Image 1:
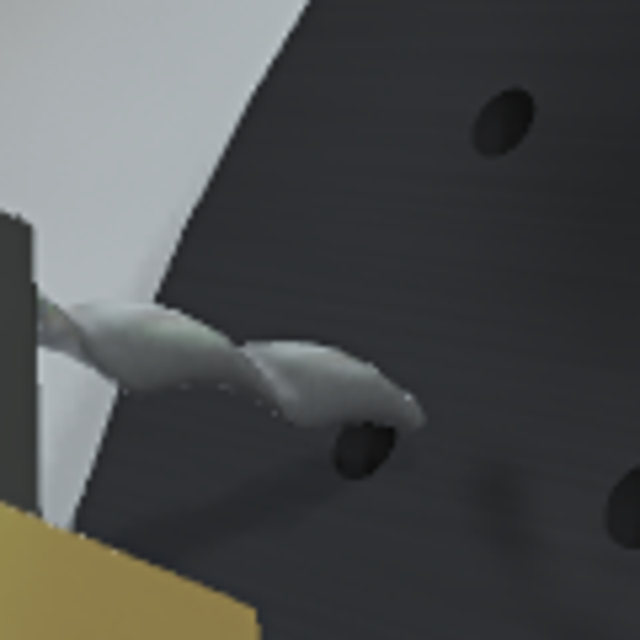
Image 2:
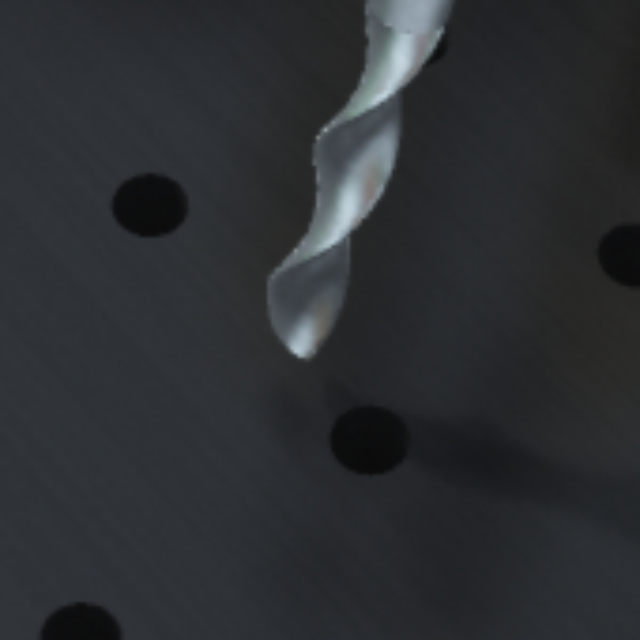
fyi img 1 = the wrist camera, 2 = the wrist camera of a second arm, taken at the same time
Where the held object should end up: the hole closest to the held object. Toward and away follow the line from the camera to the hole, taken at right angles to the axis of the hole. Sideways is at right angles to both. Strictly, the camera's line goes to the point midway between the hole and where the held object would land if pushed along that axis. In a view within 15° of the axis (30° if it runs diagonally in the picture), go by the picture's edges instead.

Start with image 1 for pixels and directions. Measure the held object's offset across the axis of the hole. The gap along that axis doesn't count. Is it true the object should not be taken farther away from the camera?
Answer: No

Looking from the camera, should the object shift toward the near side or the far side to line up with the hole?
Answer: Far side

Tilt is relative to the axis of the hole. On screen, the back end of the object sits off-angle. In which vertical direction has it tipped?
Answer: Down

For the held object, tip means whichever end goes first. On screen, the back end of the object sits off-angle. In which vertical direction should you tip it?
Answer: Up

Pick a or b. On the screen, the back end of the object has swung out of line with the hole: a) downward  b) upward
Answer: a
